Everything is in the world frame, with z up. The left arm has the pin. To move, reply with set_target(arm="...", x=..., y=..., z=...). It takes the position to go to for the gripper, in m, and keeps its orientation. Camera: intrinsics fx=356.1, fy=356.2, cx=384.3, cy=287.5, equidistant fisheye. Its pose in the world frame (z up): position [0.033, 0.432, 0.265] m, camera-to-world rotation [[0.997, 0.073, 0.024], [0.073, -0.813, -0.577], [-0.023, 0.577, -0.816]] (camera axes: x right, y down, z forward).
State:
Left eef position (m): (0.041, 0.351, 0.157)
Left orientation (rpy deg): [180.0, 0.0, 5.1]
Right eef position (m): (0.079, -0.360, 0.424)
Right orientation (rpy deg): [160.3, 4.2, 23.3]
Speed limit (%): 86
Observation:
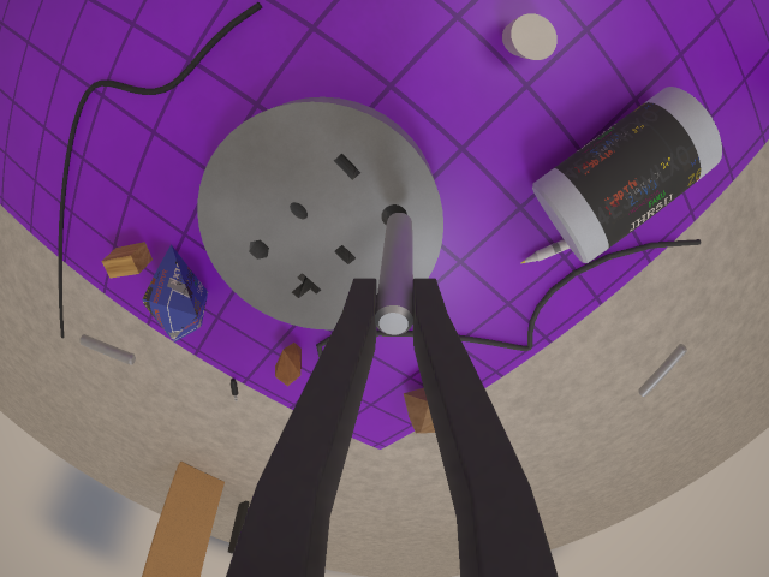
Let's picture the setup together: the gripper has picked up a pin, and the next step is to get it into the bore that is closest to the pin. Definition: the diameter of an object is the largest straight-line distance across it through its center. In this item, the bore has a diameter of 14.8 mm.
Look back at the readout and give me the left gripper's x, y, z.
(0.041, 0.351, 0.157)

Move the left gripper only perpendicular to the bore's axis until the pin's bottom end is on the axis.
set_target(arm="left", x=0.039, y=0.348, z=0.157)

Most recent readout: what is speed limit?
86%
